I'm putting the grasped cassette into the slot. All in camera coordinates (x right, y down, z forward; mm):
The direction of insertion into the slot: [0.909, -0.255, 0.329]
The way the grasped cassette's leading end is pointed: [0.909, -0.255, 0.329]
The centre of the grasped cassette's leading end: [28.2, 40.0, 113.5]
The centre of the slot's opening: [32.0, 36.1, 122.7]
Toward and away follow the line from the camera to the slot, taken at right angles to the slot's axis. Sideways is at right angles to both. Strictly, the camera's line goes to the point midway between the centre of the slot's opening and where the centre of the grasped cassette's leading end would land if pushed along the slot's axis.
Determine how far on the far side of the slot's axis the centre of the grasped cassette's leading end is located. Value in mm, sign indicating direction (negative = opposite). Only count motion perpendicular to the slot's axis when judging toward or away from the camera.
-5.5

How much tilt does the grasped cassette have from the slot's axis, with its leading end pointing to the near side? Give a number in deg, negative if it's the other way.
0

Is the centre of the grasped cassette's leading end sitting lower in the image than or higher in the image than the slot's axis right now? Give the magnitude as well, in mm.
Lower, 5.3 mm
